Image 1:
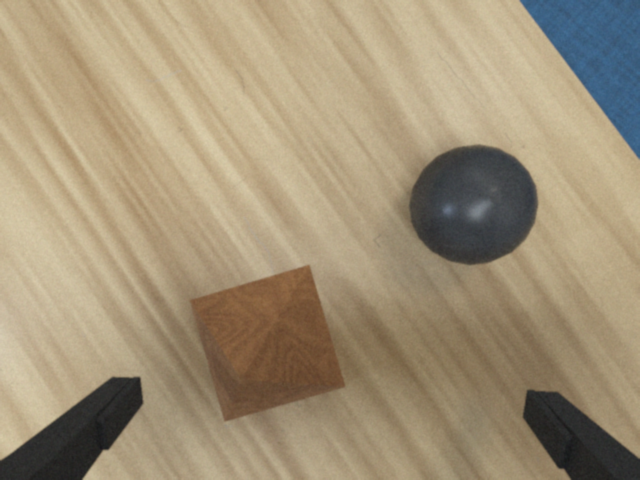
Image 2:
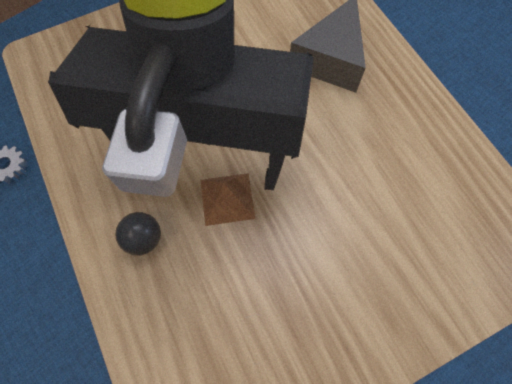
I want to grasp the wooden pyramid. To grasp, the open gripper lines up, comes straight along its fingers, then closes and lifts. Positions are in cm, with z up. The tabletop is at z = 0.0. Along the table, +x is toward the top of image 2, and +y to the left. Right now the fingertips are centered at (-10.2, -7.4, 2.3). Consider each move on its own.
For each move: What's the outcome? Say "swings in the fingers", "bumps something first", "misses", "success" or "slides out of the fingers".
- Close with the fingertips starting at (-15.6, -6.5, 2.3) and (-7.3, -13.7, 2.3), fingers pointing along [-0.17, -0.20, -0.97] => slides out of the fingers
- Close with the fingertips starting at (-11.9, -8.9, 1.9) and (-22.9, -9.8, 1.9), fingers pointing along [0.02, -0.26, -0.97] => bumps something first
